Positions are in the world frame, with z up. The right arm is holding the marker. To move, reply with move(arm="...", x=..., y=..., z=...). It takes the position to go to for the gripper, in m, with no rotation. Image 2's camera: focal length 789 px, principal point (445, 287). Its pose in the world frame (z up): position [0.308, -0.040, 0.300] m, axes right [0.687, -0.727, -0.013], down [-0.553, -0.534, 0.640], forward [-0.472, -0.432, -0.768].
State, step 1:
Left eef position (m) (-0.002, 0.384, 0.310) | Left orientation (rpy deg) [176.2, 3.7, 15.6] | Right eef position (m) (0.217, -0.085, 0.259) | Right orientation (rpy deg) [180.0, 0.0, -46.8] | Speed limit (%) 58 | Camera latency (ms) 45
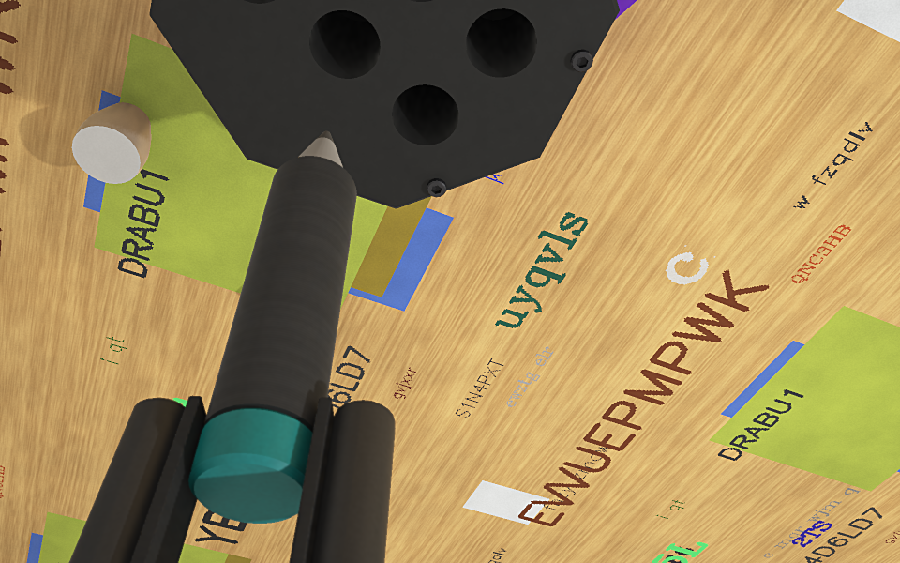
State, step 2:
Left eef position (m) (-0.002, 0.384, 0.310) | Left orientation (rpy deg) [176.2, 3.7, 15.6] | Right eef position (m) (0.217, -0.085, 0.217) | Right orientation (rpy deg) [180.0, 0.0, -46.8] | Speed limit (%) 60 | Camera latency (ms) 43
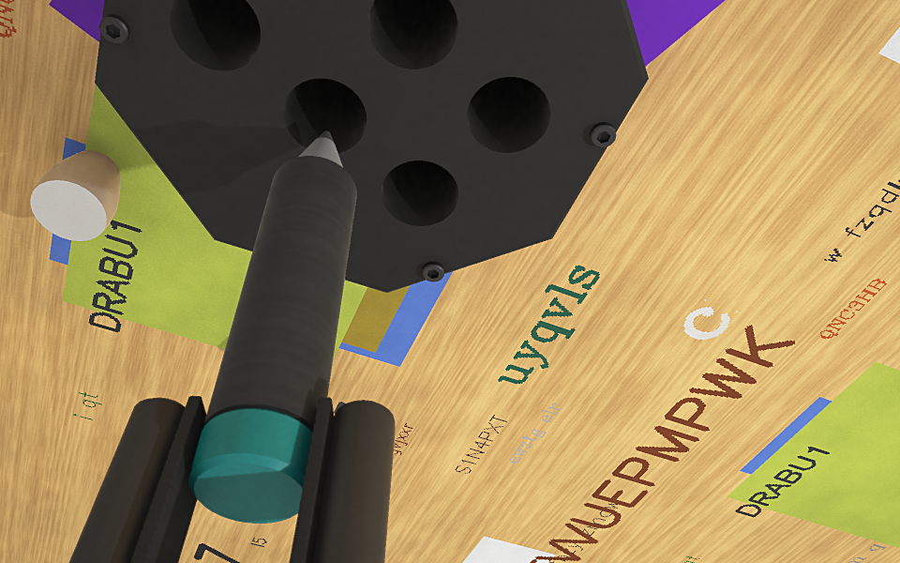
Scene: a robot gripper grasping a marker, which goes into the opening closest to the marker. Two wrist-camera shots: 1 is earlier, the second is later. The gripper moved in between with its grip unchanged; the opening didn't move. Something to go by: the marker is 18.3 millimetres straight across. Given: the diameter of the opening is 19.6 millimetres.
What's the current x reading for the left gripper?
-0.002 m
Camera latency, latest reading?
43 ms
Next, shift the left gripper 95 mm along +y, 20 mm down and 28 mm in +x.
move(arm="left", x=0.026, y=0.479, z=0.290)
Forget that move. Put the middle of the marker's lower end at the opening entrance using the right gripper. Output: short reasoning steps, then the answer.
Now at (0.217, -0.085, 0.217)
Move by (0.003, 0.003, -0.001)
x: 0.217 + 0.003 = 0.220
y: -0.085 + 0.003 = -0.082
z: 0.217 - 0.001 = 0.216
Answer: move(arm="right", x=0.220, y=-0.082, z=0.216)
